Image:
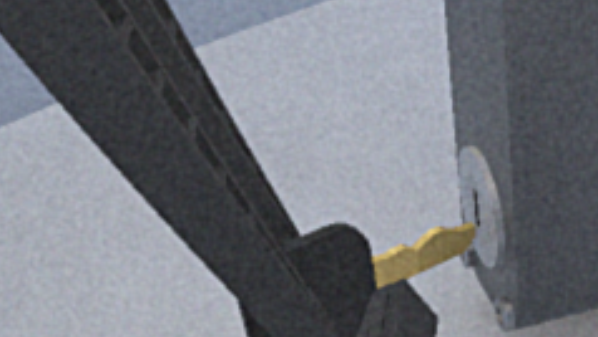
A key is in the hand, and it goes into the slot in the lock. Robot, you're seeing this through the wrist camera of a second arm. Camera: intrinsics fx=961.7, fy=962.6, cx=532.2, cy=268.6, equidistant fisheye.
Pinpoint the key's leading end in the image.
(473, 228)

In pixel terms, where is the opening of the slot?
(476, 207)

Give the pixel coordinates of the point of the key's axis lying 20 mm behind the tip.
(384, 268)

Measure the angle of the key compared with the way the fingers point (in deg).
71

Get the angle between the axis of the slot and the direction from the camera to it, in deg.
76

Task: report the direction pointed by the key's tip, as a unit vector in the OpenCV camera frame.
[0.78, -0.38, 0.50]

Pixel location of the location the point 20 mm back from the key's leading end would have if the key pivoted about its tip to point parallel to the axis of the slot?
(371, 252)

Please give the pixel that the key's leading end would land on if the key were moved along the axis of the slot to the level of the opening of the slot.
(480, 226)

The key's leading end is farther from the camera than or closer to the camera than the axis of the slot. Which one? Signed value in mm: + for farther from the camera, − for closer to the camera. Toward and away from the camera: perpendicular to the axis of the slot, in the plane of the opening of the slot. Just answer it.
0.3

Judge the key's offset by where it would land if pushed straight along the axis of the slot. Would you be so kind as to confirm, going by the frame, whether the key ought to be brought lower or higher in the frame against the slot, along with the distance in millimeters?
Higher, 3.7 mm

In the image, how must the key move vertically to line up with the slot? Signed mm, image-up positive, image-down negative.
+3.7 mm

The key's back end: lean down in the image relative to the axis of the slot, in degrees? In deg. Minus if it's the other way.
10

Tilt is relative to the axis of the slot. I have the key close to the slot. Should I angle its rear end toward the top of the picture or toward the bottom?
Top

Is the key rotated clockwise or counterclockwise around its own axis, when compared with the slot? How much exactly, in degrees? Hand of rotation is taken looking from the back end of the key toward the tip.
Unclear from this view: probably between 21° clockwise and 10° counterclockwise. I'd look again from closer, or from another side.

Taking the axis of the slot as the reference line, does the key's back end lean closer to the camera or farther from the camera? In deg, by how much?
15° closer

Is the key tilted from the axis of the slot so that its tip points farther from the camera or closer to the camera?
Farther

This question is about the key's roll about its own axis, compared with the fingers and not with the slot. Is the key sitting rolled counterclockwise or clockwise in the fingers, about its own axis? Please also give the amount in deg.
Unclear from this view: probably between 9° clockwise and 22° counterclockwise. I'd look again from closer, or from another side.
